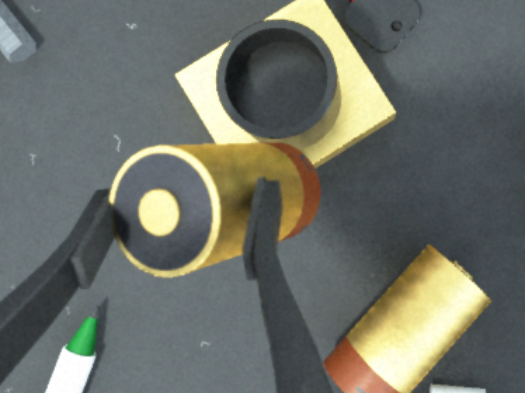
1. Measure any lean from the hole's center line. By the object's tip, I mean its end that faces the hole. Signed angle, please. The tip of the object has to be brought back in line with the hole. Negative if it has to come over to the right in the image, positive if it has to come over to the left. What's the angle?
19°
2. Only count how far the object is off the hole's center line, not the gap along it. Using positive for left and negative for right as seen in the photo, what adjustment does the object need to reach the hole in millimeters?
+1.0 mm
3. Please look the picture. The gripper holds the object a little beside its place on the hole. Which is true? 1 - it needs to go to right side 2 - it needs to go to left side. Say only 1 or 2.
2
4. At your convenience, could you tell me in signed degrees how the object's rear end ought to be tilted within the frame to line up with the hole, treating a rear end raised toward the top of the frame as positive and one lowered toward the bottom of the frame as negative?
+7°
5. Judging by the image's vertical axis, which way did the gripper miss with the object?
Down
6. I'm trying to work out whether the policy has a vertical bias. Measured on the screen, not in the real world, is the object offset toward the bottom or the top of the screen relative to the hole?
Bottom
